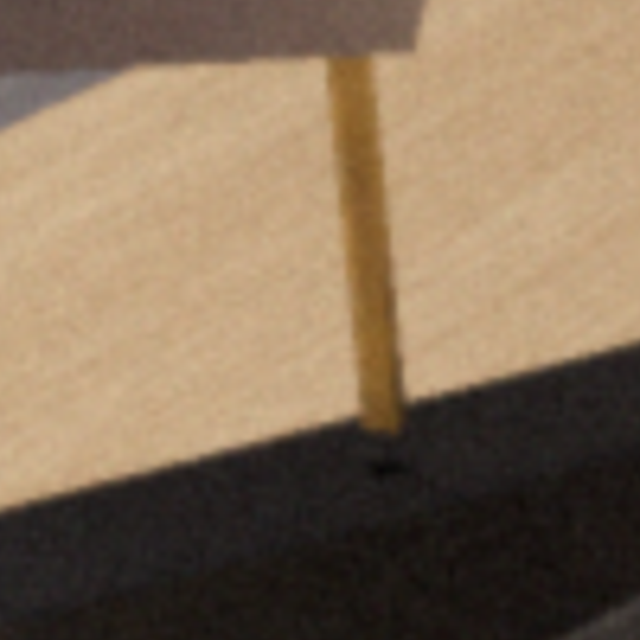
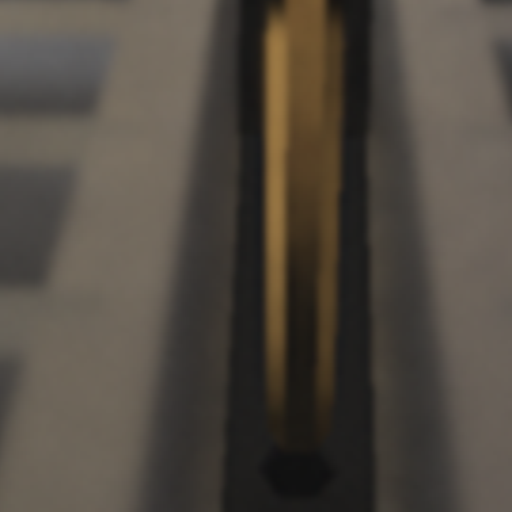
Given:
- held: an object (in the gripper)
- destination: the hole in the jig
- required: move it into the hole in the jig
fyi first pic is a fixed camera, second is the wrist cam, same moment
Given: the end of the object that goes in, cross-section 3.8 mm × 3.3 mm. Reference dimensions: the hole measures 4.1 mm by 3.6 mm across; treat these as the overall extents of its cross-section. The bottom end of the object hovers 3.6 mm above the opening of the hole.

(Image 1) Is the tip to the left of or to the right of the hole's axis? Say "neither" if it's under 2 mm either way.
neither
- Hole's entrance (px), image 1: (389, 466)
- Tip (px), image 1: (385, 425)
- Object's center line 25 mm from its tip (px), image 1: (356, 133)
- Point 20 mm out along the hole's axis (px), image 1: (366, 235)
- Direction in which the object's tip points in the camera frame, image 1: [0.03, 0.90, 0.43]
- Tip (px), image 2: (300, 431)
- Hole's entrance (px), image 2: (298, 468)
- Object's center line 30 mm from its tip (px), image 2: (304, 68)
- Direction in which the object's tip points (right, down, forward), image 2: [-0.02, 0.77, 0.63]
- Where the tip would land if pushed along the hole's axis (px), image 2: (299, 468)
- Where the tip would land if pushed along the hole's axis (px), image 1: (389, 466)
